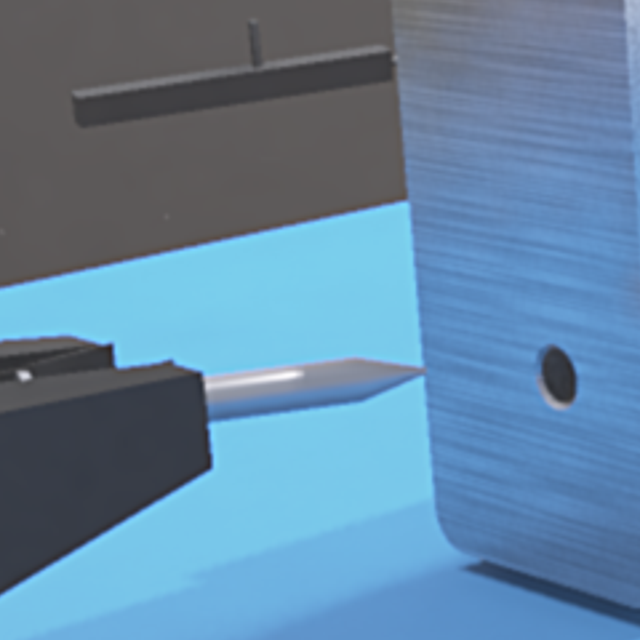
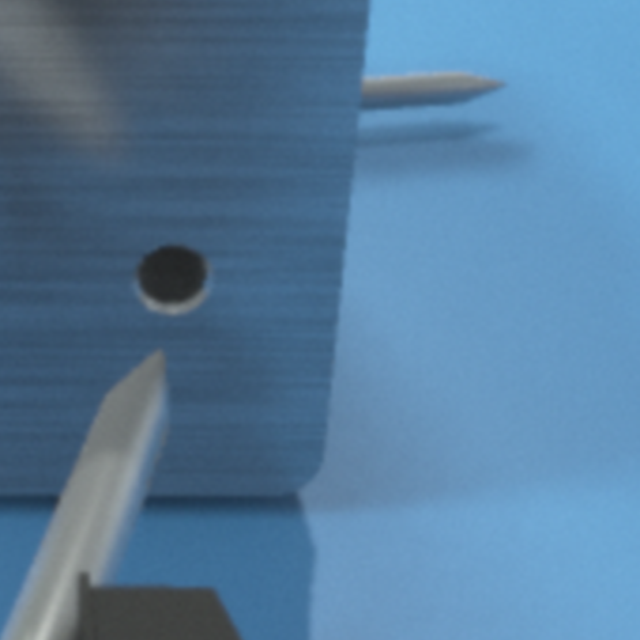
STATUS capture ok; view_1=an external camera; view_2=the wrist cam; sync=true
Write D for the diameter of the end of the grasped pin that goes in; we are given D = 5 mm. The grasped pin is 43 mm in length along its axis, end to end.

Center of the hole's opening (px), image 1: (556, 377)
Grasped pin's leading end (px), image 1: (425, 370)
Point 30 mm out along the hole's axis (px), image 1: (330, 444)
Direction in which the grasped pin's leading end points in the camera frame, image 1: [0.98, -0.15, 0.14]
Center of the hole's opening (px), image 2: (173, 279)
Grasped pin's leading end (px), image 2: (159, 354)
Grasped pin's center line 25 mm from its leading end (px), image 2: (62, 604)
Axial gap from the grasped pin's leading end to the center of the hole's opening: 15 mm
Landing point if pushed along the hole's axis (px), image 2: (137, 243)
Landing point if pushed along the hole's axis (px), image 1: (533, 339)

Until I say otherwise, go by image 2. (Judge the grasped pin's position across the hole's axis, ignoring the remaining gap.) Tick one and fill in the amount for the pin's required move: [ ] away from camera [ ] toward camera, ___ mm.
Away from camera, 4 mm

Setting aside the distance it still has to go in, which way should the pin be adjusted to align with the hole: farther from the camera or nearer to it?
Farther

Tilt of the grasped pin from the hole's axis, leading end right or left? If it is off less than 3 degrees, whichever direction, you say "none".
Right

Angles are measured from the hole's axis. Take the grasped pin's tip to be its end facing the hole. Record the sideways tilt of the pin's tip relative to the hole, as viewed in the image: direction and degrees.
Right, 20°

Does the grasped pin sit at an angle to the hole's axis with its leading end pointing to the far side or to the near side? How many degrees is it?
Far side, 7 degrees

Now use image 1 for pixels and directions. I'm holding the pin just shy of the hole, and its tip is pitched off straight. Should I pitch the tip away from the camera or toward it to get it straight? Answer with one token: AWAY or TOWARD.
AWAY
